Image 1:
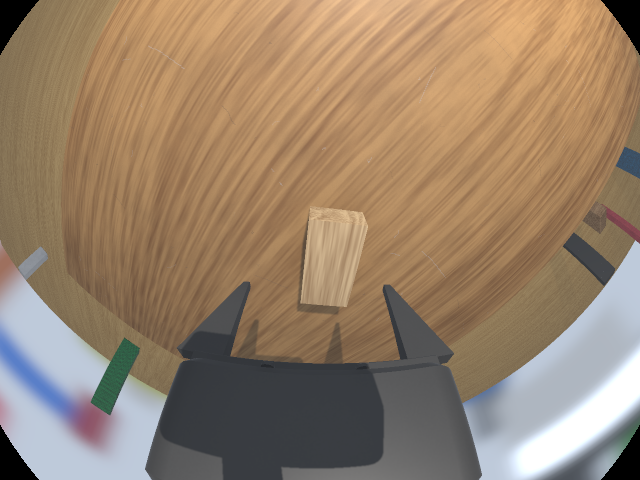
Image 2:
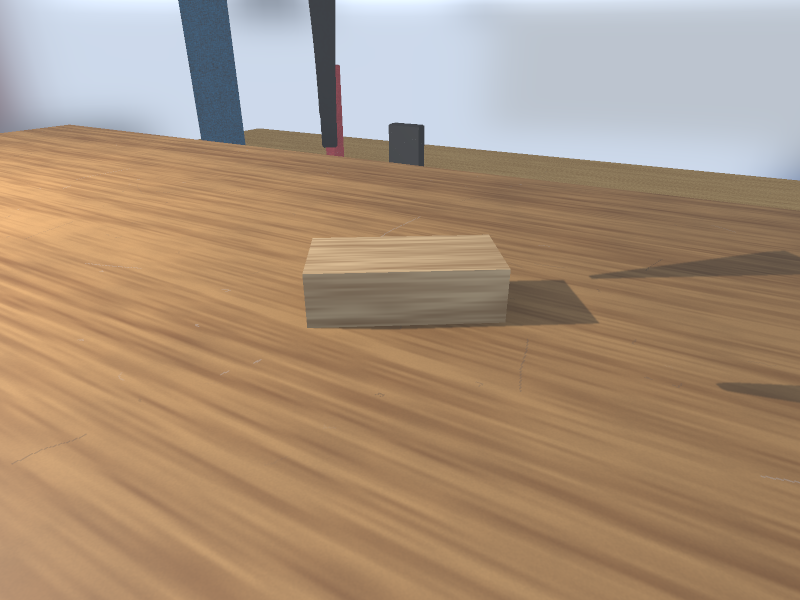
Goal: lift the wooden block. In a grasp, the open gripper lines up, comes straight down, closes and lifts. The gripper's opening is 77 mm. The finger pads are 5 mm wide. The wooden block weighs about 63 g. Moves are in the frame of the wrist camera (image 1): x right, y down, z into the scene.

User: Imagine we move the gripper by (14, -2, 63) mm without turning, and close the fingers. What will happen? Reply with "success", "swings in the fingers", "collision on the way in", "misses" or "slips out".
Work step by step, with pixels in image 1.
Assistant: Open fingertips: (288, 268) and (379, 269)
Their height above the table: 28 mm
Way in: clear.
Between the pads: nothing. They close 2 mm short of it.
Answer: misses

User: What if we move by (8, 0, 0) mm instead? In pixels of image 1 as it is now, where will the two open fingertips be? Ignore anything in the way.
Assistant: (263, 285) and (395, 286)

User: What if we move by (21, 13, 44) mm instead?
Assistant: (294, 290) and (393, 291)

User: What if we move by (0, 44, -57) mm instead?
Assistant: (221, 409) and (408, 412)
